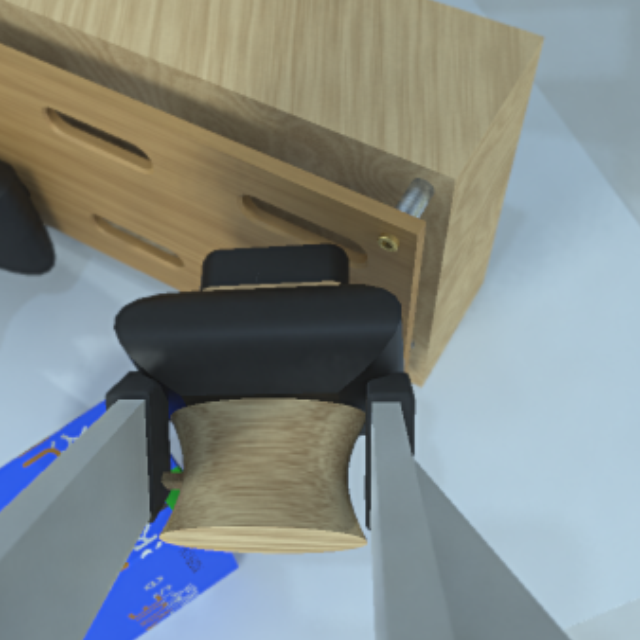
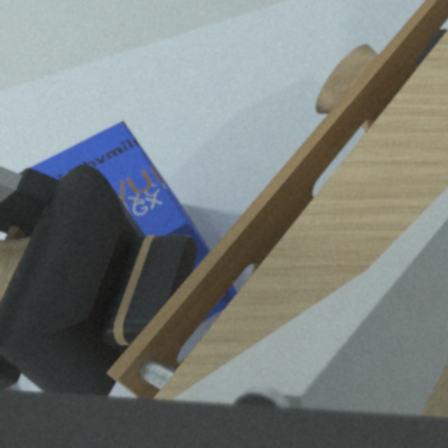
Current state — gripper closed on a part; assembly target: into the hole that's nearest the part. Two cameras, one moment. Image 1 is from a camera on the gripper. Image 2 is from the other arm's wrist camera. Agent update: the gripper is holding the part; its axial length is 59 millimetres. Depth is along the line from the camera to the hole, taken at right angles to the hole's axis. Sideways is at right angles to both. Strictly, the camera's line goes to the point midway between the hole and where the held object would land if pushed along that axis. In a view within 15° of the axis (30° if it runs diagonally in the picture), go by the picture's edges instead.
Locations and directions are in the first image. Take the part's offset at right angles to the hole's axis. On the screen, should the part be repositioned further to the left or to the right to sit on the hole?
It should be repositioned further to the right.

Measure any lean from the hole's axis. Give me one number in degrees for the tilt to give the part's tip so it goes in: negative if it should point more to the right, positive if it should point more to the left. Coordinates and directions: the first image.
-26.2°

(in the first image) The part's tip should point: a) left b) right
b

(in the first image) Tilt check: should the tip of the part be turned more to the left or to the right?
right

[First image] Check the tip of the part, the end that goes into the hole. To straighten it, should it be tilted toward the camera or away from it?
Toward the camera

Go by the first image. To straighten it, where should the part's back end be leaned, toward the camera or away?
It should be leaned away from the camera.

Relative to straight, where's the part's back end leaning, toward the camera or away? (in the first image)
It's leaning toward the camera.

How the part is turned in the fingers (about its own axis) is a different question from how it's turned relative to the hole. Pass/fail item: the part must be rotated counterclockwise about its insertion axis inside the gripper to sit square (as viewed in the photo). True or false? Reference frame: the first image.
False

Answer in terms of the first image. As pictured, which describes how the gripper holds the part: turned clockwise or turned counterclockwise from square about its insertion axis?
It's held turned counterclockwise from square.

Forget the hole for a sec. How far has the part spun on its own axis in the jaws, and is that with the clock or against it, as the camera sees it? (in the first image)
4.0 degrees against the clock

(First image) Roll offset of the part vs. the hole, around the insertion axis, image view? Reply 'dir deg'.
ccw 4.0

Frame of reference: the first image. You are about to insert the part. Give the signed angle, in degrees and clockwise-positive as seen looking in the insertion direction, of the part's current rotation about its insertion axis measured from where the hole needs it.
-4.0°

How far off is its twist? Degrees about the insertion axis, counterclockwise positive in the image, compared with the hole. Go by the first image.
+4.0

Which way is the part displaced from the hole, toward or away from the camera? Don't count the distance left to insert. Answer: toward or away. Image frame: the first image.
toward

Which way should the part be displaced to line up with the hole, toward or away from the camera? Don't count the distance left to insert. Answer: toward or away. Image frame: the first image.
away
